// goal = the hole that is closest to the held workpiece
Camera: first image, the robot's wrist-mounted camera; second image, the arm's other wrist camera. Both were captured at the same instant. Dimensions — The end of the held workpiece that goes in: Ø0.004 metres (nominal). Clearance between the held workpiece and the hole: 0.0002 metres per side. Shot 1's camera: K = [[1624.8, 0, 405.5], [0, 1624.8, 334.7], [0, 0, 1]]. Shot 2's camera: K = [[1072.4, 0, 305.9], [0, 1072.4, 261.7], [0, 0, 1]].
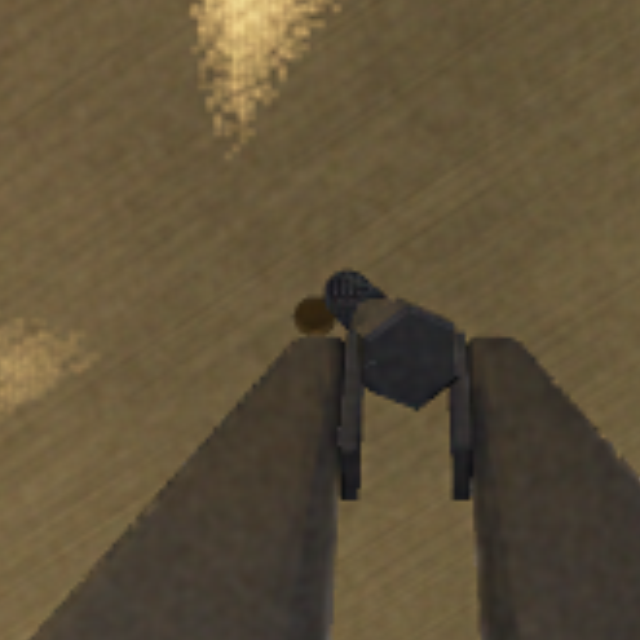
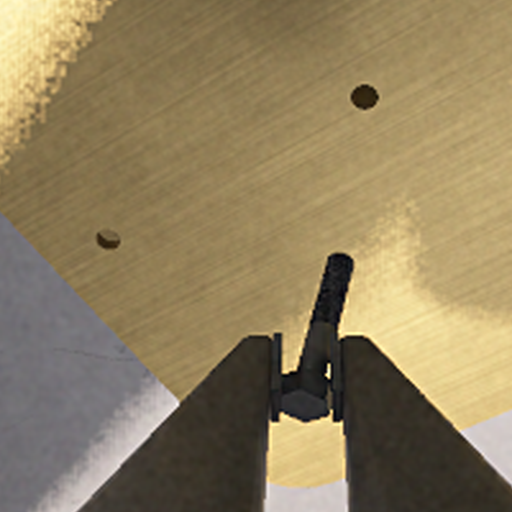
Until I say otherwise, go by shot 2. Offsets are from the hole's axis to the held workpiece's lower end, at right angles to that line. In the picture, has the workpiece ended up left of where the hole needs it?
Yes
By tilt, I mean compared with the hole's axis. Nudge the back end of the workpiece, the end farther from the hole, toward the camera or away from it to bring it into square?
Toward the camera
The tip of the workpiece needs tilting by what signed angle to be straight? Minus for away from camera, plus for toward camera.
-7°
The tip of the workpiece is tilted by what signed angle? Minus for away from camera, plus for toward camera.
+7°
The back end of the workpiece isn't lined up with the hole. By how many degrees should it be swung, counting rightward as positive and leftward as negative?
+8°
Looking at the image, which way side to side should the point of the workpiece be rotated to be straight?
Left
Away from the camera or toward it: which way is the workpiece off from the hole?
away
